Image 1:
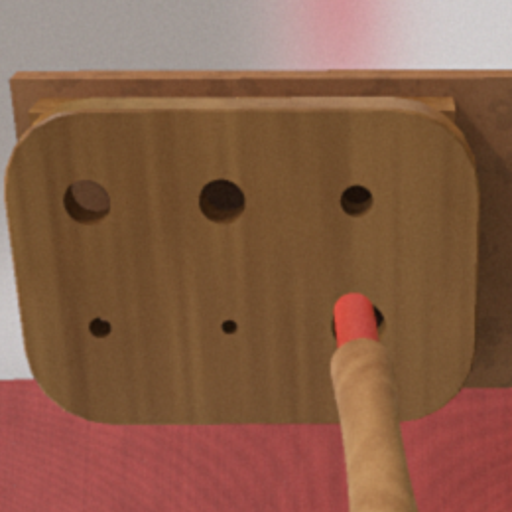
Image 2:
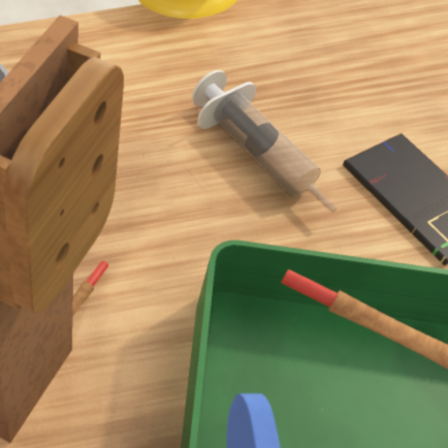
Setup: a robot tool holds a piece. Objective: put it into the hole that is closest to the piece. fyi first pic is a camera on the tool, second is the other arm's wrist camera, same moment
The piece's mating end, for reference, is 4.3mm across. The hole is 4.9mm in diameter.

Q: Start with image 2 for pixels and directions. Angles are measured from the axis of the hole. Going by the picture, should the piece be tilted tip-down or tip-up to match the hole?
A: tip-down
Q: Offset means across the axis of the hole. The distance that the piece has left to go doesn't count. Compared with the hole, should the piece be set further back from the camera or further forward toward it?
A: Further forward
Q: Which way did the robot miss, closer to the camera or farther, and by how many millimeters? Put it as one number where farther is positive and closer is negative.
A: +4.1 mm
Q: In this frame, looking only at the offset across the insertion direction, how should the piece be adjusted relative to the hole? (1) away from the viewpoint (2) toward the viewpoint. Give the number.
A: 2
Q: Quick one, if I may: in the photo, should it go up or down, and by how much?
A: Down, 4.7 mm
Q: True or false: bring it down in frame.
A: True
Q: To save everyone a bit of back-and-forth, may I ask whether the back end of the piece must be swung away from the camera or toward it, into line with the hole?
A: Toward
